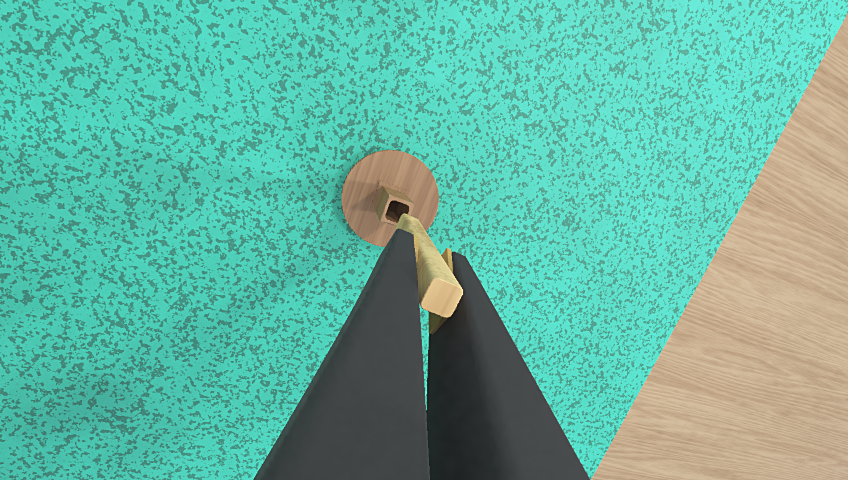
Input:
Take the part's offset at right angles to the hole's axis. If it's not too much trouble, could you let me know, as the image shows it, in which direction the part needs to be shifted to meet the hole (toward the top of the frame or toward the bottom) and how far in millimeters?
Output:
Toward the top of the frame, 3 mm

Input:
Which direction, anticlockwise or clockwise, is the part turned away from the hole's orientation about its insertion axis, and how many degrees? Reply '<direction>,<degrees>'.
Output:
clockwise,5

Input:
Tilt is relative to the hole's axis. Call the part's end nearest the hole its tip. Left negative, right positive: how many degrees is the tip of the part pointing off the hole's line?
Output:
3°

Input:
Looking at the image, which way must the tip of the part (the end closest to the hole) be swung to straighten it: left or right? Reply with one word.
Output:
left

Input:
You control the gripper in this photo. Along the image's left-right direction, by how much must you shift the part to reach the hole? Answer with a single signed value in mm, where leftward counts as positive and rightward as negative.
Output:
+2 mm

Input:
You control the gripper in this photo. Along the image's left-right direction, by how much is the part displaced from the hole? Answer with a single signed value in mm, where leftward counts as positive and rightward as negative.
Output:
-2 mm

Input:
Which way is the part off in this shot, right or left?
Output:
It's off to the right.
